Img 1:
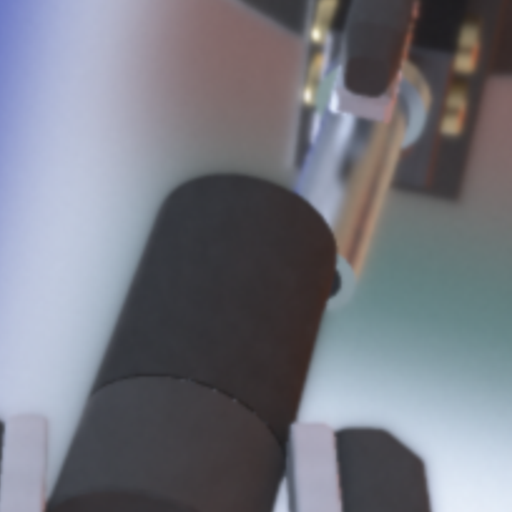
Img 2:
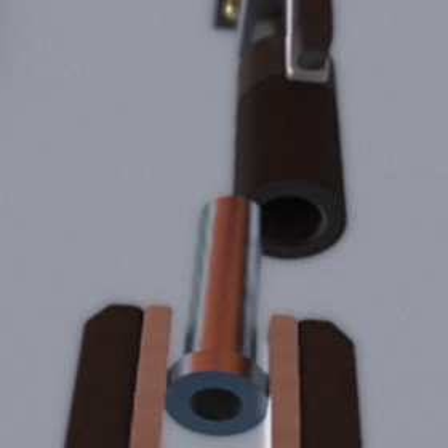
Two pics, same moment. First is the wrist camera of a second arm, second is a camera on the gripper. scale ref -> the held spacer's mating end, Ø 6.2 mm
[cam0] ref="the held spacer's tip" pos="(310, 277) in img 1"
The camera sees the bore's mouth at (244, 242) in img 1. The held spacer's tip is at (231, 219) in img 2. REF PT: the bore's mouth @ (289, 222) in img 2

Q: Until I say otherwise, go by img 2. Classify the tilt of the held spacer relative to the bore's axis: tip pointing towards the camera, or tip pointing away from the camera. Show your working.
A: If it were straight, the held spacer would be seen about 47° from end-on
It's seen about 44° from end-on
Its tail end leans 47 - 44 = 3° towards the camera, so its tip points away from the camera
So: Away
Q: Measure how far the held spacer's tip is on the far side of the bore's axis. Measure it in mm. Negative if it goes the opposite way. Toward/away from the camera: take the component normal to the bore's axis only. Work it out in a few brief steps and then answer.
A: Img 2: tip at (231, 219), bore at (289, 222)
Img 1: tip at (310, 277), bore at (244, 242)
Let g be the gap along the axis, d the offset away from img 2's camera, and s the offset to the right in img 2
s ≈ -5.6 mm
In img 2 it looks -0.3 mm out along the axis: 0.73 g + 0.68 d + 0.02 s = -0.3
In img 1 it looks 4.9 mm across the axis (right is positive): -1.0 d - 0.03 s = 4.9
Solving: g = 4.2 mm, d = -4.7 mm
So: -4.7
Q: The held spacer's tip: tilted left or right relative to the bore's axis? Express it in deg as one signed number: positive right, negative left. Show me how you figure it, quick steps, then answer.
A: Tip at (231, 219)
20 mm back along its center line: (216, 394)
If it were straight, that would be at (225, 403)
The difference has a component of 8.1 px left
At about 12.49 px/mm, that's 8.1 / 12.49 = 0.6 mm
Its tail end leans asin(0.6 / 20) = 2° that way, so its tip points right
So: 2
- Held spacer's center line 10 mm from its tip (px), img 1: (343, 183)
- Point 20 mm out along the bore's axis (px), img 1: (304, 50)
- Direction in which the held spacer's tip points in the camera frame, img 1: [-0.30, 0.56, -0.77]
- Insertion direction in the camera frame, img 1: [-0.25, 0.60, -0.76]
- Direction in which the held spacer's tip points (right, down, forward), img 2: [0.06, -0.58, 0.81]
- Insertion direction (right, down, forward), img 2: [0.03, -0.63, 0.78]
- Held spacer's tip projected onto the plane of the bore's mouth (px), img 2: (232, 188)
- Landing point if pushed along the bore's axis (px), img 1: (299, 322)
